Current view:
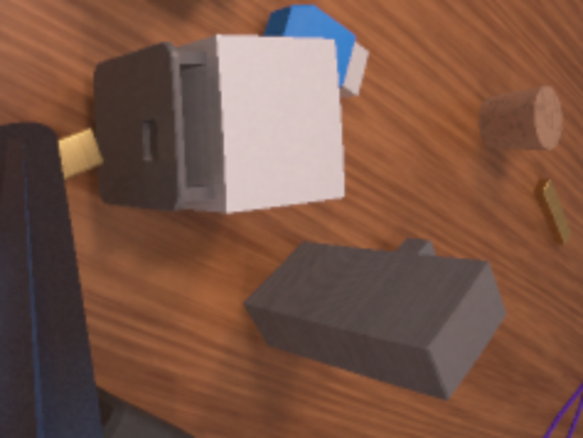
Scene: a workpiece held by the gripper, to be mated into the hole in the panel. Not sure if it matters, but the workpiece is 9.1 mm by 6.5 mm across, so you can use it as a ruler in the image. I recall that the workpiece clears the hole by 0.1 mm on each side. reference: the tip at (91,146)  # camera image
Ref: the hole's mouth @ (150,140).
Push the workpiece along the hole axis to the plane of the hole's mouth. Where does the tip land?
(126,144)

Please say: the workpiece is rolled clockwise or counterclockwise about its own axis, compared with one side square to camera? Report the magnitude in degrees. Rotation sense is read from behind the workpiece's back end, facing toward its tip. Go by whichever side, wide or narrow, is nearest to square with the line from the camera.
Can't tell exactly from this view: somewhere between 10° clockwise and 20° counterclockwise. I'd look again from closer, or from another side.

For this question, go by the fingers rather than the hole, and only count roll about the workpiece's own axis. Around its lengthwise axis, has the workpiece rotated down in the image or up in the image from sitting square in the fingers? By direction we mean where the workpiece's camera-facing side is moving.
up

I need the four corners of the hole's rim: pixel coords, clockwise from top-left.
(142,120), (156,119), (158,161), (144,161)

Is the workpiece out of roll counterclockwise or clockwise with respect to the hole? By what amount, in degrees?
Can't tell exactly from this view: probably between 22° clockwise and 8° counterclockwise. I'd look again from closer, or from another side.

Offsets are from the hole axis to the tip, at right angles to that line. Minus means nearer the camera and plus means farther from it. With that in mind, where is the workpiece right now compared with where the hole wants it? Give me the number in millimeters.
+12 mm

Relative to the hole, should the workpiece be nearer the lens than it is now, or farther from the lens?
Nearer

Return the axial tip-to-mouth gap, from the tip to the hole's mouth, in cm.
0.9

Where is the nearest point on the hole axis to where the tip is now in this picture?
(113,142)
